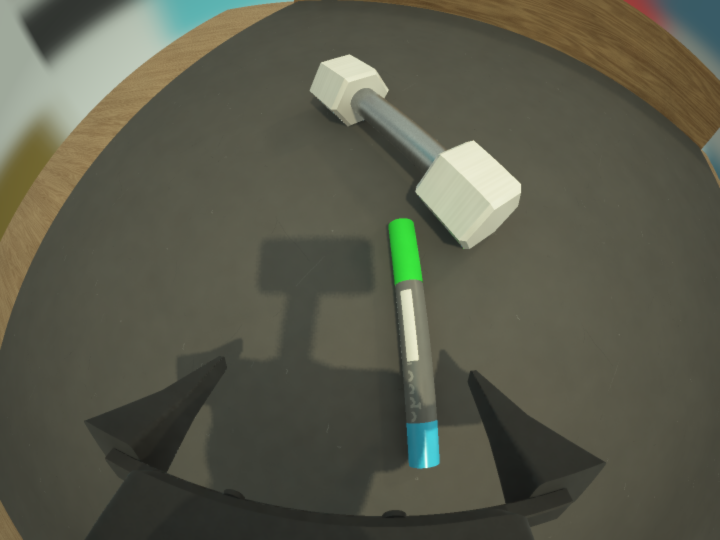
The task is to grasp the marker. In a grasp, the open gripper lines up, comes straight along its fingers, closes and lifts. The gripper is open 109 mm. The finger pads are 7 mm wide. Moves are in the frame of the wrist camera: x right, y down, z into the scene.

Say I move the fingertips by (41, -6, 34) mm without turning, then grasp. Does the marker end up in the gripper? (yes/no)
yes

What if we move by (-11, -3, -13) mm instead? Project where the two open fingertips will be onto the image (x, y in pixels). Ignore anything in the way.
(191, 360) and (455, 381)

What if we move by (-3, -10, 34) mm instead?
(245, 327) and (442, 338)
